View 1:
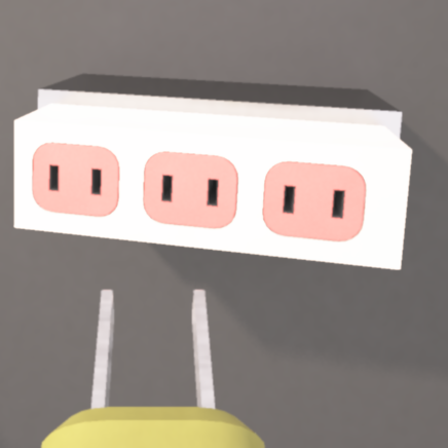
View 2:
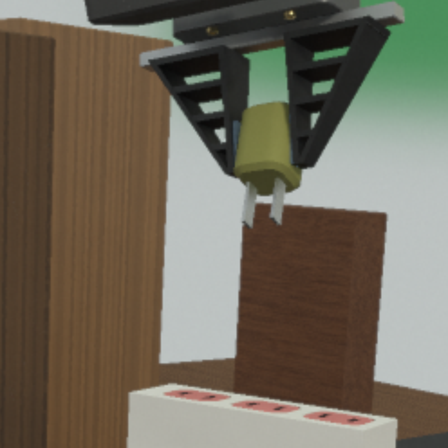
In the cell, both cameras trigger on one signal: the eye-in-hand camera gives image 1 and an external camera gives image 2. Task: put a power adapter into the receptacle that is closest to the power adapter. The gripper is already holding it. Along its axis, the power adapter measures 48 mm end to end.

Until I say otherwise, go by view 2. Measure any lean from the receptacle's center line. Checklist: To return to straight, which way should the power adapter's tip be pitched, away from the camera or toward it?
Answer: The tip should be pitched 30° away from the camera.

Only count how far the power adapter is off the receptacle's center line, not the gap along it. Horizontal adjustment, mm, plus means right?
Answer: 6.3 mm

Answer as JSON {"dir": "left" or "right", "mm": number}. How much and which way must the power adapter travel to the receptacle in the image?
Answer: {"dir": "right", "mm": 6.3}

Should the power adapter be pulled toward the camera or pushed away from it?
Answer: pushed

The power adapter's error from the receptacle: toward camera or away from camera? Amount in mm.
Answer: Toward camera, 6.1 mm.

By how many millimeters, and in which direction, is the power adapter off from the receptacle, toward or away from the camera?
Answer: 6.1 mm toward the camera

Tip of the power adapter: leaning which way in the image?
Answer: Left
